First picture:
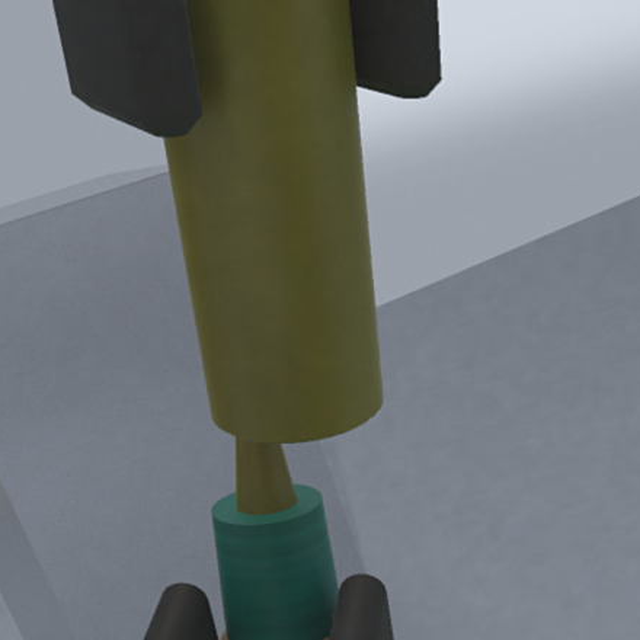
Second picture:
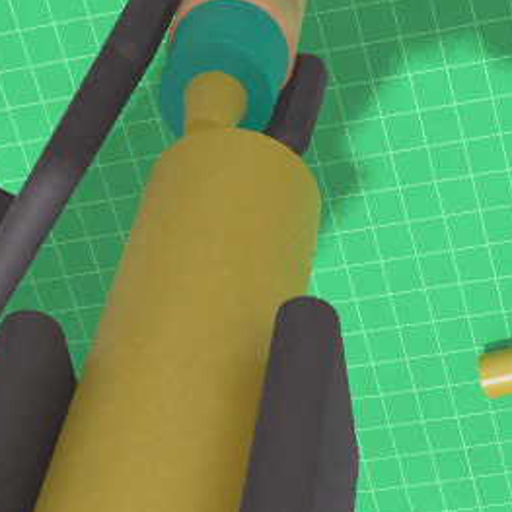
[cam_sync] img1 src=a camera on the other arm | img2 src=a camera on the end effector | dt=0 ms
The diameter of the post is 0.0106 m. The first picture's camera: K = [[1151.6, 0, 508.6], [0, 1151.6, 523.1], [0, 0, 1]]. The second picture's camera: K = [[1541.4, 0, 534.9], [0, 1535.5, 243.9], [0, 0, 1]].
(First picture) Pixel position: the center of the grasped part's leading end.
(298, 407)
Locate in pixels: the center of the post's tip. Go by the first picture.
(253, 417)
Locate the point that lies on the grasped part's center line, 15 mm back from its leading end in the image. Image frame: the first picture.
(274, 223)
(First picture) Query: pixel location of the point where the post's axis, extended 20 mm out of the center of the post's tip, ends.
(216, 170)
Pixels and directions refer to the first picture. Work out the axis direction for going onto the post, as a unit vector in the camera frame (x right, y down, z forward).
[0.06, 0.92, 0.39]
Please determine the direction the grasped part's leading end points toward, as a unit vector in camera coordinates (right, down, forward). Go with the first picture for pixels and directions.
[0.03, 0.86, 0.51]
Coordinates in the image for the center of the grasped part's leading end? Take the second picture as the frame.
(234, 200)
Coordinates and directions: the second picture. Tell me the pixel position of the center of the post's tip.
(204, 136)
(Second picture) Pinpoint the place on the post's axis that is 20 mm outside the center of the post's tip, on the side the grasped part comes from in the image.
(169, 248)
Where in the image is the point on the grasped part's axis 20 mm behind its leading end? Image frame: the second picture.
(196, 353)
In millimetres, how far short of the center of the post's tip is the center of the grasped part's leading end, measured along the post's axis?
1.5 mm
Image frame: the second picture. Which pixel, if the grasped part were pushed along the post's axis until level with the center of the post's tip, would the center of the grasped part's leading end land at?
(236, 192)
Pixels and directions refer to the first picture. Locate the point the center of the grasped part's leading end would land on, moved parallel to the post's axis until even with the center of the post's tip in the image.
(300, 425)
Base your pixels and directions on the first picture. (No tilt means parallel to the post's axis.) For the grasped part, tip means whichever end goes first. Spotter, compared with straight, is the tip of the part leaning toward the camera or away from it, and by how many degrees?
Away from the camera, 8°
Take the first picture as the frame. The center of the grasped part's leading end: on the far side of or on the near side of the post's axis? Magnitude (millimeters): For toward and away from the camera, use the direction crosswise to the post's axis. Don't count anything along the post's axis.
Near side, 4.0 mm
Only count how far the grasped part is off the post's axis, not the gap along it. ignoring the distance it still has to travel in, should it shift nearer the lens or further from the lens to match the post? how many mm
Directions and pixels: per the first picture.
further from the lens, 4.0 mm
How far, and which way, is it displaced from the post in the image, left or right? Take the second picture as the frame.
3.6 mm right
